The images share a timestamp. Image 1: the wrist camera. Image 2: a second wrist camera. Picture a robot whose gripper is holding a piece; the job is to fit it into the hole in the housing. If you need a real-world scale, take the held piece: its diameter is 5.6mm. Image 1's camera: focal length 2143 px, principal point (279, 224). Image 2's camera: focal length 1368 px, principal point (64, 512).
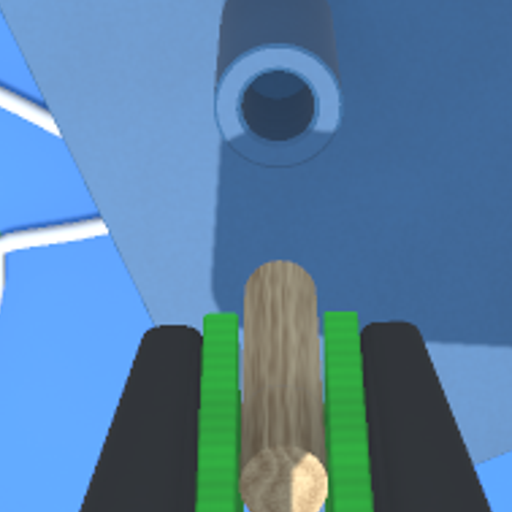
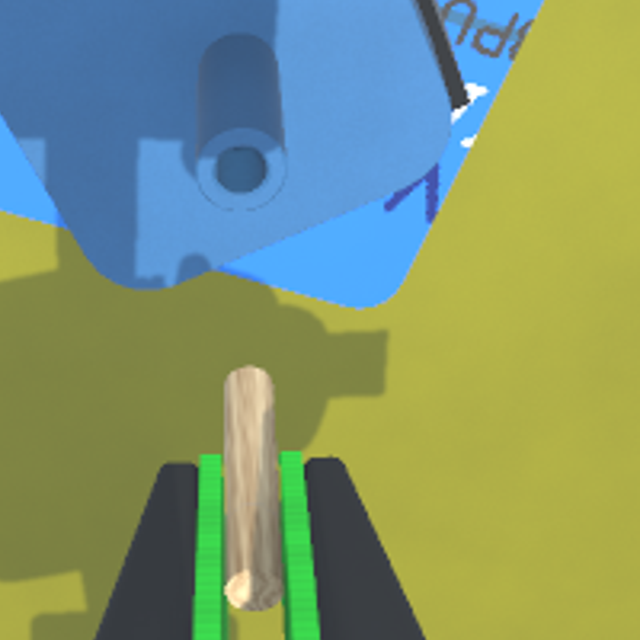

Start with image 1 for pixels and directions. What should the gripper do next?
It's lined up and straight, so guide it straight in.
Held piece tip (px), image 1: (280, 294)
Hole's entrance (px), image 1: (278, 107)
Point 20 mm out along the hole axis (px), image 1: (279, 165)
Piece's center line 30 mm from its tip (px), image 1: (283, 458)
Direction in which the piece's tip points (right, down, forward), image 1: [-0.01, -0.32, 0.95]
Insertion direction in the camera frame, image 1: [-0.01, -0.32, 0.95]
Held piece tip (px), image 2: (248, 386)
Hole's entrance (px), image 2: (241, 172)
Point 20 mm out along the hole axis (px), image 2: (243, 241)
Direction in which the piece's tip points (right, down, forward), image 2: [0.08, -0.65, 0.76]
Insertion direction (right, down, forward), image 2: [0.08, -0.65, 0.75]
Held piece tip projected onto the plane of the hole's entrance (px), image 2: (242, 171)
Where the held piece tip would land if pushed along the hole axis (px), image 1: (276, 108)
